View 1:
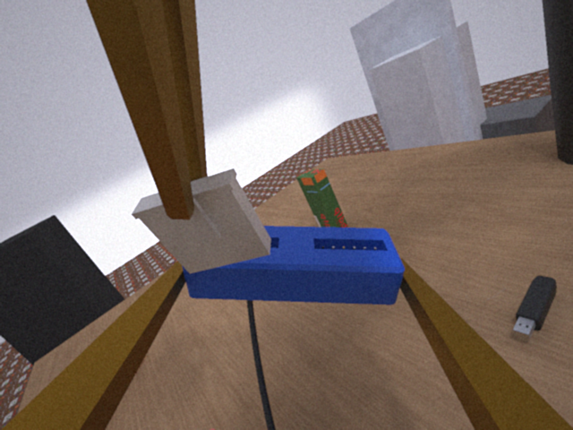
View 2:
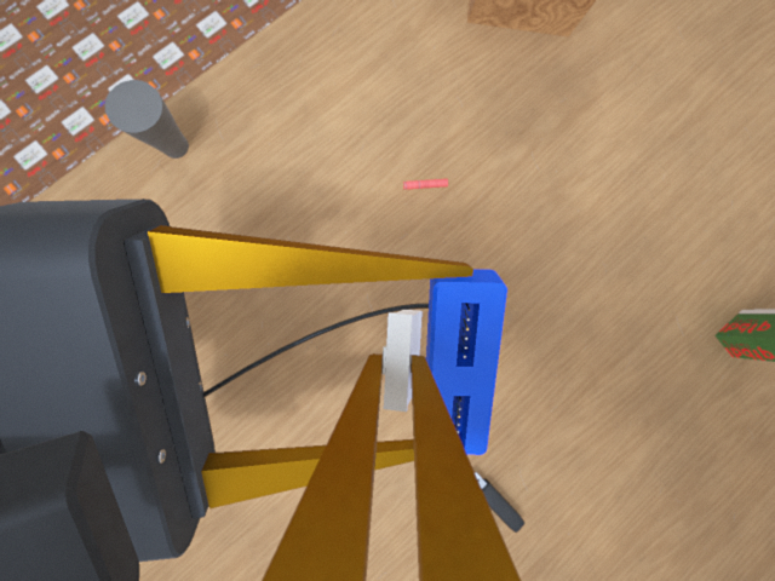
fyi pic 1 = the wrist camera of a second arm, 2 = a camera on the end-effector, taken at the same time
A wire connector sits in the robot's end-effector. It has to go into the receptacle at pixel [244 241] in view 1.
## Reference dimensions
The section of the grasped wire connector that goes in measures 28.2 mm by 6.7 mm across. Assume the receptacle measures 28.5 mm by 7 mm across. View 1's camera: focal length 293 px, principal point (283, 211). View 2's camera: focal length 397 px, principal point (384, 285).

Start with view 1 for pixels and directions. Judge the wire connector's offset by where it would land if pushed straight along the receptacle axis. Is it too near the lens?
Yes
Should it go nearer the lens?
No
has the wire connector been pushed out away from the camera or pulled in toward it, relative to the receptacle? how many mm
pulled in toward the camera, 22 mm
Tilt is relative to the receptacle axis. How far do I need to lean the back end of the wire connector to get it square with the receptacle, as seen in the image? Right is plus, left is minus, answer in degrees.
22°
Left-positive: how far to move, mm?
-5 mm
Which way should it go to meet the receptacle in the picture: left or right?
Right
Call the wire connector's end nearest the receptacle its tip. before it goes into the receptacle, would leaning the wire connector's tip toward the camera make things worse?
no
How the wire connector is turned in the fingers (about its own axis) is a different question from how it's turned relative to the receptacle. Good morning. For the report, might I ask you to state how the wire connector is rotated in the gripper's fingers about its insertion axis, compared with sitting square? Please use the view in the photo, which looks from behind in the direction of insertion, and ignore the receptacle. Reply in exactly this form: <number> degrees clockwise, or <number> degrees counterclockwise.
2 degrees clockwise
